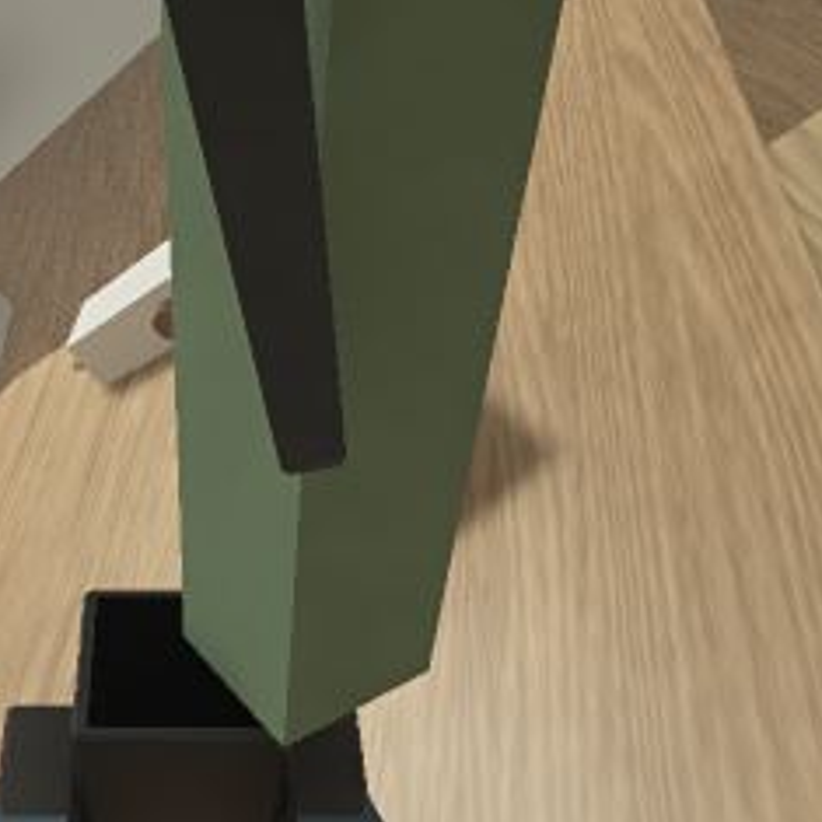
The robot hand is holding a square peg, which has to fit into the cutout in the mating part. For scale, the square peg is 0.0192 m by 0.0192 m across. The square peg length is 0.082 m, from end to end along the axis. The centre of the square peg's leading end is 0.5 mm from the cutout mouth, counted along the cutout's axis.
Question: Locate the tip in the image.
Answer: (304, 652)
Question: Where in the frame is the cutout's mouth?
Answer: (181, 657)
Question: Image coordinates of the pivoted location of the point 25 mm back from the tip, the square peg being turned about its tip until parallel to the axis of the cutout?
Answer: (325, 469)
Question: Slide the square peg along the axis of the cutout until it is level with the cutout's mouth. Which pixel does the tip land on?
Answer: (303, 656)
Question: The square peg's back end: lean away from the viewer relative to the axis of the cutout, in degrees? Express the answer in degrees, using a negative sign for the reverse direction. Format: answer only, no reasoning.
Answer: 0
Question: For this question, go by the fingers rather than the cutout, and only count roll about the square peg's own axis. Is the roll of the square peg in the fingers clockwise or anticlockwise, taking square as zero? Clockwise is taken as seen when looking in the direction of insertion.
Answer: Anticlockwise
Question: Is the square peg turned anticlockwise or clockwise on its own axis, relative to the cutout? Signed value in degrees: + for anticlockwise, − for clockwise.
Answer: 32
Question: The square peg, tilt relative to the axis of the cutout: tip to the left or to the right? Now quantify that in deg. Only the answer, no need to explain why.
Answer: 2° right
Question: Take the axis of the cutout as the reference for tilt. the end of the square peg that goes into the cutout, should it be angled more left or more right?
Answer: left
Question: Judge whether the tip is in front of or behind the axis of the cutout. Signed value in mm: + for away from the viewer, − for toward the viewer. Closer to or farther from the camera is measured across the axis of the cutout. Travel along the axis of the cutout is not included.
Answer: 1.3
